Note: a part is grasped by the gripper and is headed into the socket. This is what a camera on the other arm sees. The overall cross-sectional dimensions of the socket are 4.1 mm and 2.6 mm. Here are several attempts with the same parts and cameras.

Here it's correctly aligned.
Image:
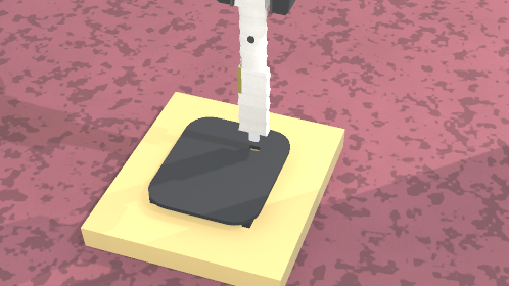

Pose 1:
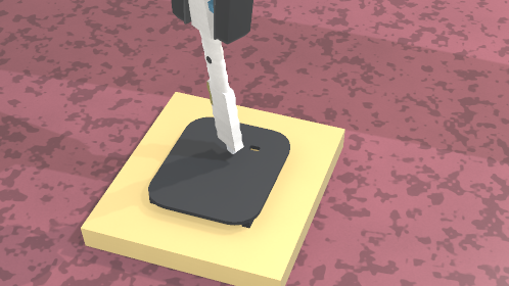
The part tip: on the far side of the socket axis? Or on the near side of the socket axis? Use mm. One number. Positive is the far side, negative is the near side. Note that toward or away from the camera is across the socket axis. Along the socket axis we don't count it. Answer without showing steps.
-2.8

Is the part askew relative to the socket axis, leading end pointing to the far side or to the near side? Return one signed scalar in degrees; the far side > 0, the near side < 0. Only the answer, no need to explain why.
5

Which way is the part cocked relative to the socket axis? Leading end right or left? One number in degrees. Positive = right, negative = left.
6

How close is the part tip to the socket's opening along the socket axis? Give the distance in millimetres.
1.4 mm

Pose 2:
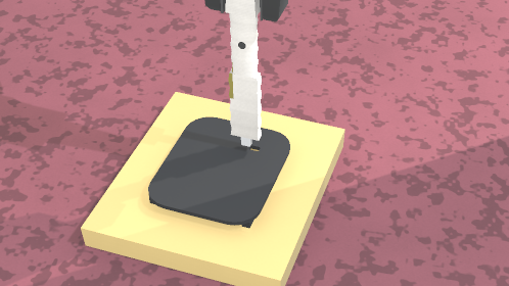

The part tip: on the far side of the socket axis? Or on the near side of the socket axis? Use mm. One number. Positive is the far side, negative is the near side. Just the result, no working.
0.3

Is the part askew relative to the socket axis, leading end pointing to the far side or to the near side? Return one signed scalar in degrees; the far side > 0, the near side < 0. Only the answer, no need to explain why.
0

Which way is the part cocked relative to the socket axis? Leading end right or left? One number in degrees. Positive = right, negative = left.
0

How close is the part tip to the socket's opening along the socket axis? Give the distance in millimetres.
1.8 mm

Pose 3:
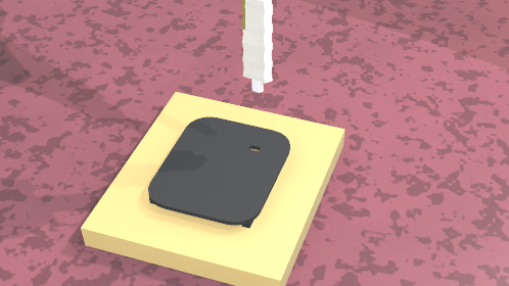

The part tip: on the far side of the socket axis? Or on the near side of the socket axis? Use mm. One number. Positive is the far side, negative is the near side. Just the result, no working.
3.2

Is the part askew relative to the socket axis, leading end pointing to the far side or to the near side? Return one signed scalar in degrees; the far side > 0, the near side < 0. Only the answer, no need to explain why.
-17

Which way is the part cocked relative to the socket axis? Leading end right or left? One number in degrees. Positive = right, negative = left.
0

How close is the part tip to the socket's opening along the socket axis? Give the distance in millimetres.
23.7 mm

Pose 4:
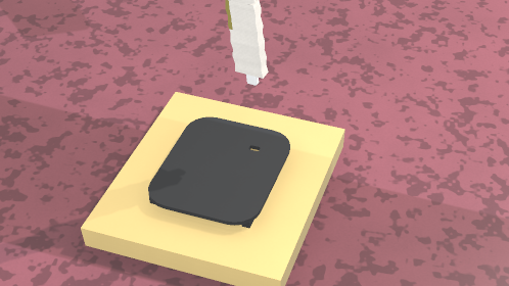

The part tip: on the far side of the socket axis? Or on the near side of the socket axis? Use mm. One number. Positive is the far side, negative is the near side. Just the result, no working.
-1.0

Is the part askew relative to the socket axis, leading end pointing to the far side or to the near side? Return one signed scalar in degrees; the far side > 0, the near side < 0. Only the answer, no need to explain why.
2

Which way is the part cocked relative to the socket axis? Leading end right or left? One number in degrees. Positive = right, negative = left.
6

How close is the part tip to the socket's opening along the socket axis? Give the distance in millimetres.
30.1 mm

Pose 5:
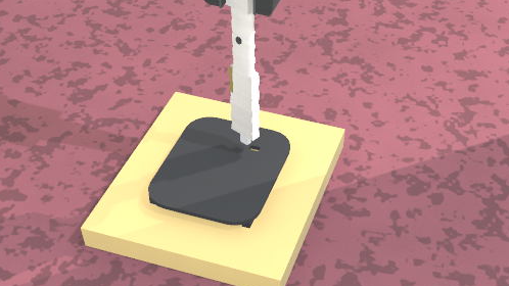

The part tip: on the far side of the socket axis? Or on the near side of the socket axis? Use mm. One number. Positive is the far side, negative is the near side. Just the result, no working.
0.2

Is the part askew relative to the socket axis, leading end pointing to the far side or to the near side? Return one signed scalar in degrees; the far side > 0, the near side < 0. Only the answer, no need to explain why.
-1

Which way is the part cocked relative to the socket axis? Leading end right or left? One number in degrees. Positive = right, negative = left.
0

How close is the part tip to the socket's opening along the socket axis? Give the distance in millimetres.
3.0 mm

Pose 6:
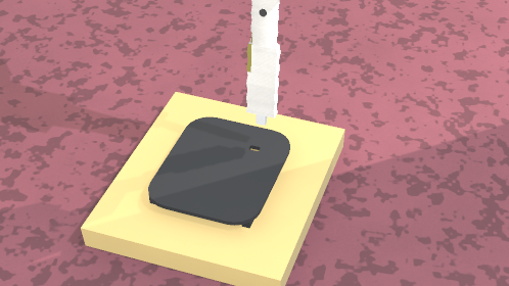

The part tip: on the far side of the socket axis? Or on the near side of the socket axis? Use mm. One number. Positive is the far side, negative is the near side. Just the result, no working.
3.0

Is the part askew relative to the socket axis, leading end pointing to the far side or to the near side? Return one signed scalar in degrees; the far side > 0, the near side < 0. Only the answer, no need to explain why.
-5

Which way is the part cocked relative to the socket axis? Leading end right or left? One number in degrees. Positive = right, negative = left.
-2

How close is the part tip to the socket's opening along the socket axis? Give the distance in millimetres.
9.6 mm
